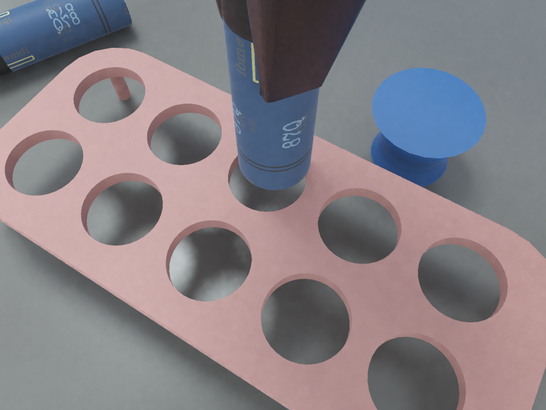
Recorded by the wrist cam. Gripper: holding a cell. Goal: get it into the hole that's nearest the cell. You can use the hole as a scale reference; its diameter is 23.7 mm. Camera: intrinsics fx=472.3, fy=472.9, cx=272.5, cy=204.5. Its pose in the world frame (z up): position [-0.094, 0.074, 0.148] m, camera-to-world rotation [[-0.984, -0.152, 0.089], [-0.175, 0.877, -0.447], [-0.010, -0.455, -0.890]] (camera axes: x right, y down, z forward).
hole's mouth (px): (267, 176)
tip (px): (274, 160)
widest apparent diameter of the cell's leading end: 72 px
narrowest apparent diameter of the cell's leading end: 59 px
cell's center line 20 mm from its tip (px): (274, 115)
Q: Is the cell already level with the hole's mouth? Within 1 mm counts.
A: no
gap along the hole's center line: 5 mm
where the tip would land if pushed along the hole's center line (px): (274, 169)
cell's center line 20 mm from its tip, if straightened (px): (274, 117)
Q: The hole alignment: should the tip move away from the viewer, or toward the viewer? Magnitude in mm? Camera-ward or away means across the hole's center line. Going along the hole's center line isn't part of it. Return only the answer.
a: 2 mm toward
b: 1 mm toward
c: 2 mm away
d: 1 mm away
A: a
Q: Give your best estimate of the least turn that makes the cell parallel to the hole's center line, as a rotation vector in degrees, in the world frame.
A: [-2, 0, 0]
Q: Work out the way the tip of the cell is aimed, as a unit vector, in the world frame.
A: [0.00, 0.04, -1.00]
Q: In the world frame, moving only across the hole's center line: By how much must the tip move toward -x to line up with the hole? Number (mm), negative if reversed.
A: -2
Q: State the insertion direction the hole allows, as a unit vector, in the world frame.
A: [0.00, 0.00, -1.00]
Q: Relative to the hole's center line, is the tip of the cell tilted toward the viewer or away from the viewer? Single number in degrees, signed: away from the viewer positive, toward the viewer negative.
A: -2
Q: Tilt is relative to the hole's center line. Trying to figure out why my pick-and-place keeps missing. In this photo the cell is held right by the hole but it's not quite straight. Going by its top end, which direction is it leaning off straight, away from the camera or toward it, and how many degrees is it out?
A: Away from the camera, 2°
